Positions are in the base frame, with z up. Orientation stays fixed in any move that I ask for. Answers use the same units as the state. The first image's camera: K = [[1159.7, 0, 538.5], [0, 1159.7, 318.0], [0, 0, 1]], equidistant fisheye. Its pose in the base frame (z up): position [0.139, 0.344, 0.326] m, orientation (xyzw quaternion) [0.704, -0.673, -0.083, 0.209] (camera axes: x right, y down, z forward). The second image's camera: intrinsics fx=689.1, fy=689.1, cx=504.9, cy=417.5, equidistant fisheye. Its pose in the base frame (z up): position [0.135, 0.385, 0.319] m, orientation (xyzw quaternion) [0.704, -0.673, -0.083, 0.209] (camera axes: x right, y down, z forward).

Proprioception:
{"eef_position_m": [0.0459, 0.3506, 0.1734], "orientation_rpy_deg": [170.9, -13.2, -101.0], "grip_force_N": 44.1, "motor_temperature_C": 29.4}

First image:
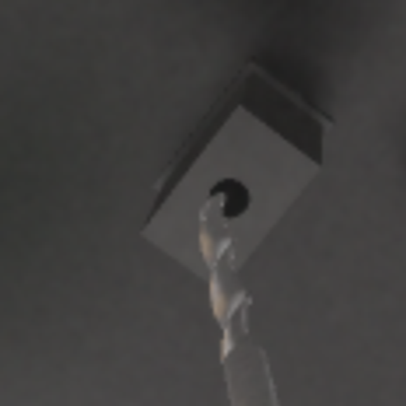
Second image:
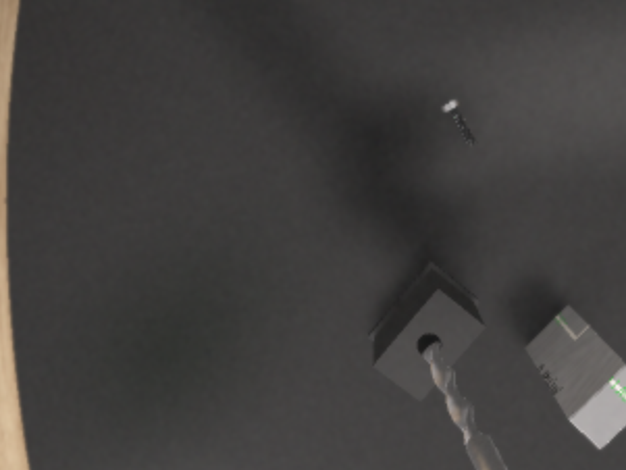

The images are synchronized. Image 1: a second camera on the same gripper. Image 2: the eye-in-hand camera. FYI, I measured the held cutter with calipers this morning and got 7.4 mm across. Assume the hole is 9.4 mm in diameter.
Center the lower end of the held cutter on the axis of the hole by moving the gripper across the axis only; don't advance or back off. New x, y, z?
[0.0387, 0.3495, 0.1734]
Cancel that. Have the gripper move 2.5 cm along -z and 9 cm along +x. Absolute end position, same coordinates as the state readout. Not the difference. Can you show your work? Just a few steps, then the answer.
Now at [0.0459, 0.3506, 0.1734]
Move by [0.0900, 0.0000, -0.0250]
x: 0.0459 + 0.0900 = 0.1359
y: 0.3506 + 0.0000 = 0.3506
z: 0.1734 - 0.0250 = 0.1484
So: [0.1359, 0.3506, 0.1484]
